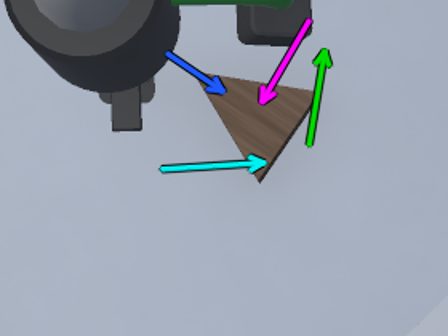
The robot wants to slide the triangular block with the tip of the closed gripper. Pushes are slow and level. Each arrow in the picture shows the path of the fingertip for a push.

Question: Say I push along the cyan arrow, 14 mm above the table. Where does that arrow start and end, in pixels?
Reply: From (162, 169) to (263, 162)

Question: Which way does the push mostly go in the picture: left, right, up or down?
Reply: right

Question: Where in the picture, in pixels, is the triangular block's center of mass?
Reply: (257, 117)

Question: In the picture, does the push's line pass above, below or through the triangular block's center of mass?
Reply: Below it

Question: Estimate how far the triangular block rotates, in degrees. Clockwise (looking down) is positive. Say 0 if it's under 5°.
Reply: -25
